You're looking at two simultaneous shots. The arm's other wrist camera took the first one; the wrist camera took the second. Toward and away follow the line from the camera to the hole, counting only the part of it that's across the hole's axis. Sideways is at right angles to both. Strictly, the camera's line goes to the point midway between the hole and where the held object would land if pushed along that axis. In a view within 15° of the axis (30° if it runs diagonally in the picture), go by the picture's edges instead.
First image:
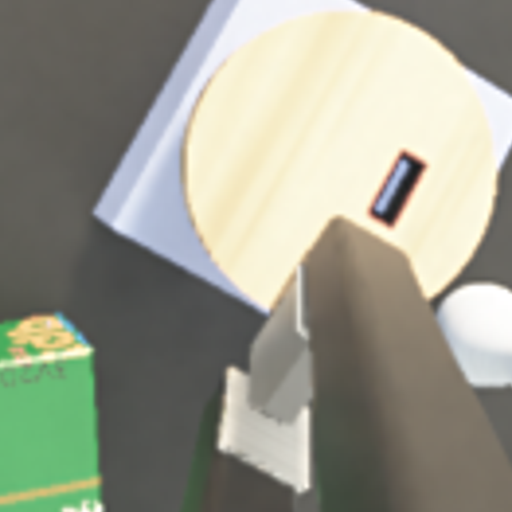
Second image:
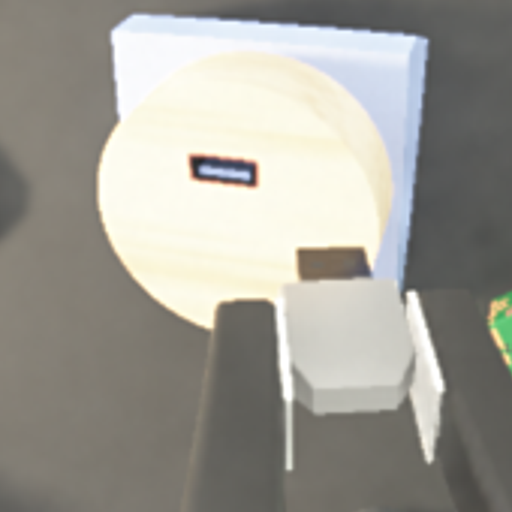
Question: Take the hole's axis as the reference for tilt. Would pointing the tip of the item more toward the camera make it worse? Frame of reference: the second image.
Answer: No

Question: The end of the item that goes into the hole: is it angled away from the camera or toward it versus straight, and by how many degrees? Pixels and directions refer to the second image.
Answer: Away from the camera, 8°

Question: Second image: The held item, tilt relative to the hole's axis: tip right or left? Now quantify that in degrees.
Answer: Left, 17°
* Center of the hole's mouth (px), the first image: [397, 189]
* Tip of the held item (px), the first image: [300, 282]
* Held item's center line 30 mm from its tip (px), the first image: [300, 364]
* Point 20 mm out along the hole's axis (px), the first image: [429, 194]
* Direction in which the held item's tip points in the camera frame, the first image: [0.10, -0.33, 0.94]
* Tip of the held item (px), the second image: [329, 256]
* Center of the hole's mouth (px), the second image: [223, 170]
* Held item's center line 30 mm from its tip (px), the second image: [350, 369]
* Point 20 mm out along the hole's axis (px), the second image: [185, 225]
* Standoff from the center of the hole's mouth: 9.6 mm
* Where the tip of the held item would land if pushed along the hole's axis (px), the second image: [341, 228]
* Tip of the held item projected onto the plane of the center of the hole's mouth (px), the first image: [291, 275]

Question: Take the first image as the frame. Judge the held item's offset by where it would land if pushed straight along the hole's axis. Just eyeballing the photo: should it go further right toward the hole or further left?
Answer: It should go further right.
